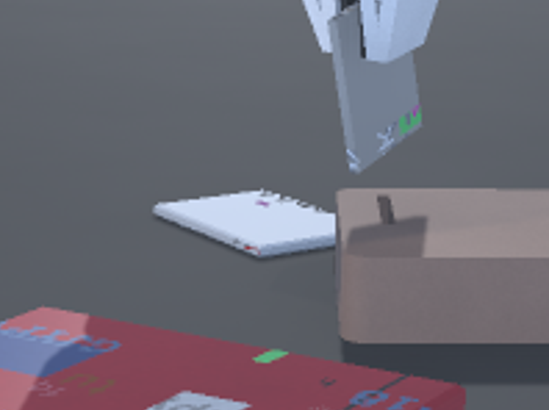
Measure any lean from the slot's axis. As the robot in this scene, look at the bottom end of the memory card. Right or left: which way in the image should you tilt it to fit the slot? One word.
left
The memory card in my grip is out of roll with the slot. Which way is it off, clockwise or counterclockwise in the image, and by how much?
Clockwise, by 35.6°.
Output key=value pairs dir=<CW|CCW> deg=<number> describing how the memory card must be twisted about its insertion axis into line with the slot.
dir=CCW deg=35.6
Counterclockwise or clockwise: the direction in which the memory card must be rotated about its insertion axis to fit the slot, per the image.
counterclockwise
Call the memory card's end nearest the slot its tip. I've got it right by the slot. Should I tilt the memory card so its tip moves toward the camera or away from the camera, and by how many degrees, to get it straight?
Tip toward the camera, 11.1°
